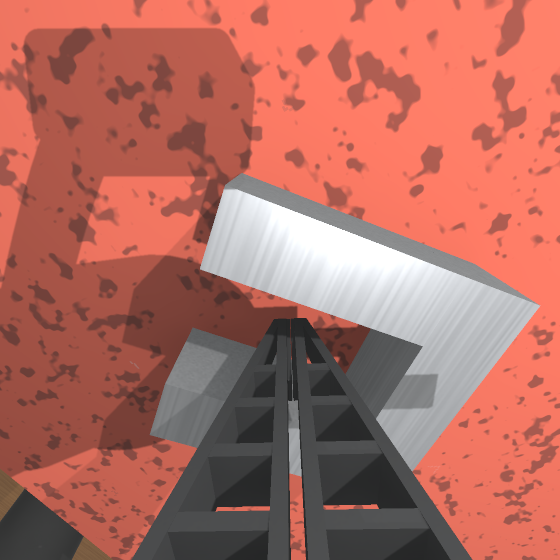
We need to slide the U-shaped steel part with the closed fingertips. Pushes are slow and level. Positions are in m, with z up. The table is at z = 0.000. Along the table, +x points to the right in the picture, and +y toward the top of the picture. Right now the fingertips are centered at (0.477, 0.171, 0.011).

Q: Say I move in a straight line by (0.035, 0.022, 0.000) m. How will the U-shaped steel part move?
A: It slides, and turns clockwise by about 15° (seen from above).
